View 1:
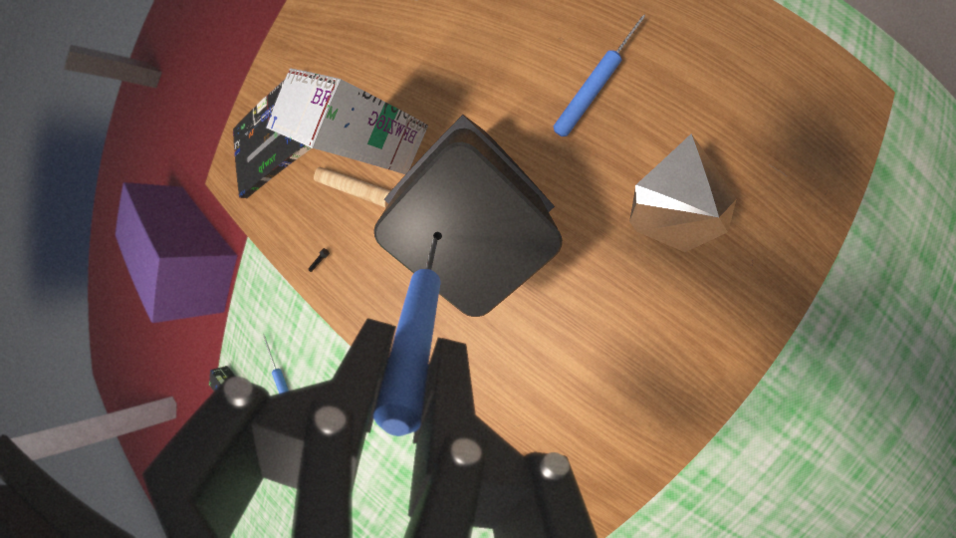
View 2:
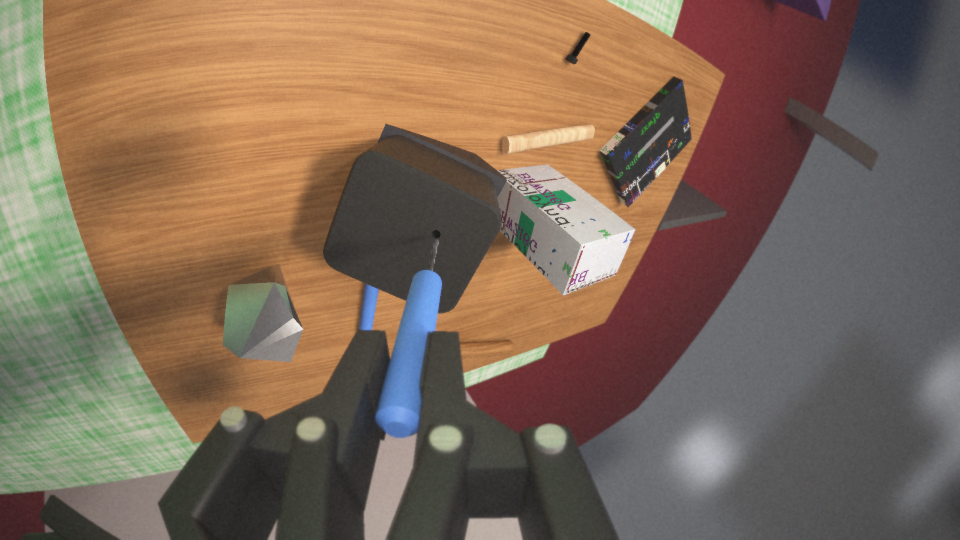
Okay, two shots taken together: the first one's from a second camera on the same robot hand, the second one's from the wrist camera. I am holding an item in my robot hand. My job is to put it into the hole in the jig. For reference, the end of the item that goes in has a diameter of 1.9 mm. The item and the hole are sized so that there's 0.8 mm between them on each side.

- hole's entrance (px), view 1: (437, 235)
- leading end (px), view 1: (435, 237)
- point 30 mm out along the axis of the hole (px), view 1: (430, 271)
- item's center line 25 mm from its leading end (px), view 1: (428, 267)
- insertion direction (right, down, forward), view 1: [0.00, -0.48, 0.88]
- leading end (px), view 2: (436, 238)
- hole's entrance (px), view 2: (436, 234)
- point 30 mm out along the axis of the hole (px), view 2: (427, 269)
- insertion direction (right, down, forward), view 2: [0.00, -0.48, 0.88]
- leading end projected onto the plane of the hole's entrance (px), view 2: (437, 235)
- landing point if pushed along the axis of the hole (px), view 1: (436, 234)

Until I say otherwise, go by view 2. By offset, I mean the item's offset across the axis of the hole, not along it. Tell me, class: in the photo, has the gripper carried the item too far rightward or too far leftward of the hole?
It has carried it too far rightward.

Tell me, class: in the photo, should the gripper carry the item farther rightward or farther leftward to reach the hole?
It should carry it farther leftward.
